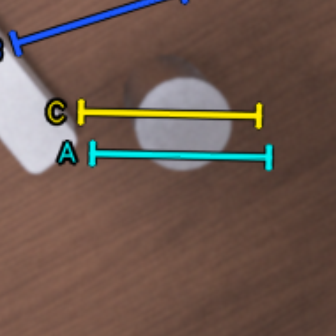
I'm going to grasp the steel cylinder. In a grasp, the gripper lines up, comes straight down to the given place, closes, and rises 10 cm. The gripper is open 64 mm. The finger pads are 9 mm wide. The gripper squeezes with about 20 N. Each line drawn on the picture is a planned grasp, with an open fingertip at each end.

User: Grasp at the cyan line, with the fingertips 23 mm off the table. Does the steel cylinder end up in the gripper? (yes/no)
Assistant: no
